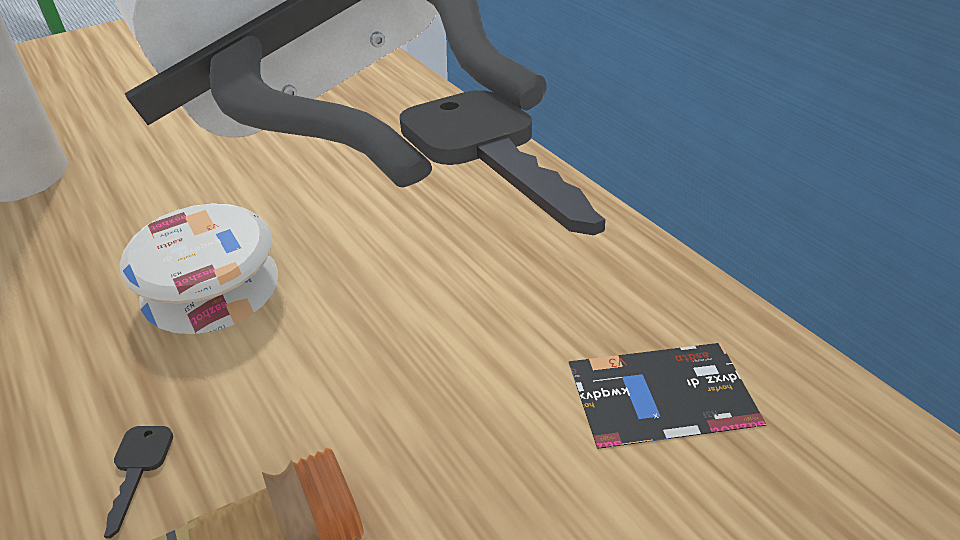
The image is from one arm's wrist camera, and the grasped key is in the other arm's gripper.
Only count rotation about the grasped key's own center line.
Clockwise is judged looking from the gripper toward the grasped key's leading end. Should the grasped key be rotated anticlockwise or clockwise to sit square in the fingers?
Clockwise
